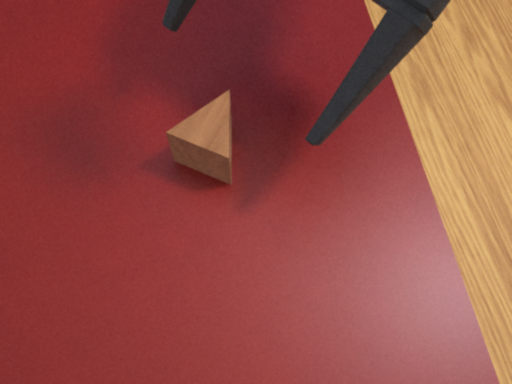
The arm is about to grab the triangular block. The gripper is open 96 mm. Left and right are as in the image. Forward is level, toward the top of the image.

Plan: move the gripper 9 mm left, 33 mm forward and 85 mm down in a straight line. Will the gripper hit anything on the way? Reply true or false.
true
